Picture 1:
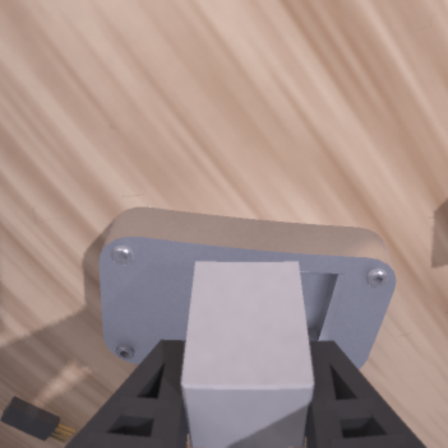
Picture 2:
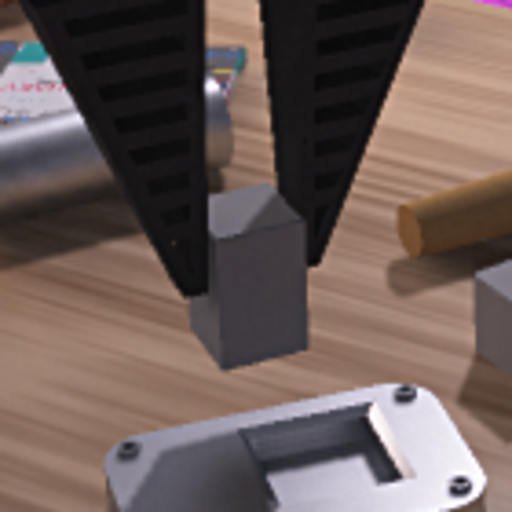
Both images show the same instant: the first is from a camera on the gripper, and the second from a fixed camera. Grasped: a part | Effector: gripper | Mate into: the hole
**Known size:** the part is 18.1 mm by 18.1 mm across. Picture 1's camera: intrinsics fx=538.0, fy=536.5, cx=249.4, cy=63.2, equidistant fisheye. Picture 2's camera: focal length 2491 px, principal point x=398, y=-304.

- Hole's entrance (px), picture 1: x=277, y=313
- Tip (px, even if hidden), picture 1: x=246, y=296
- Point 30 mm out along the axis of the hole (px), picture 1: x=283, y=420
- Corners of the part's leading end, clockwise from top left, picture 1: x=198, y=261, x=295, y=261, x=290, y=326, x=202, y=326
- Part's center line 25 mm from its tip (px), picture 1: x=247, y=404
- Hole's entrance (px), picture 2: x=326, y=452
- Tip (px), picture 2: x=249, y=340
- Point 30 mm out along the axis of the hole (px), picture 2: x=319, y=312
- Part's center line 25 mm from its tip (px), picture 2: x=243, y=225
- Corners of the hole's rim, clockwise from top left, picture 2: x=249, y=432, x=367, y=407, x=405, y=474, x=282, y=500
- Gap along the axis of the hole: 15.2 mm
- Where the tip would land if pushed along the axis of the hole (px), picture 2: x=253, y=409
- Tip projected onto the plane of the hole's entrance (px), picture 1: x=247, y=246

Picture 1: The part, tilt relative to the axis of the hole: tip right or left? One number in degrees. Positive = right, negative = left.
-1

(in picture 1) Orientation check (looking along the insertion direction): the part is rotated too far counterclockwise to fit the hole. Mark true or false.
True

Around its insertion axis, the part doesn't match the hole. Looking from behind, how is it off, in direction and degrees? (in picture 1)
Counter-clockwise by 7°

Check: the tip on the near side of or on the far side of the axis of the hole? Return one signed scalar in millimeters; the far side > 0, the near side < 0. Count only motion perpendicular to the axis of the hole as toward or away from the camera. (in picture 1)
-20.9

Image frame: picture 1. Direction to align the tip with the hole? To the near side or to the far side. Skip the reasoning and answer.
Far side
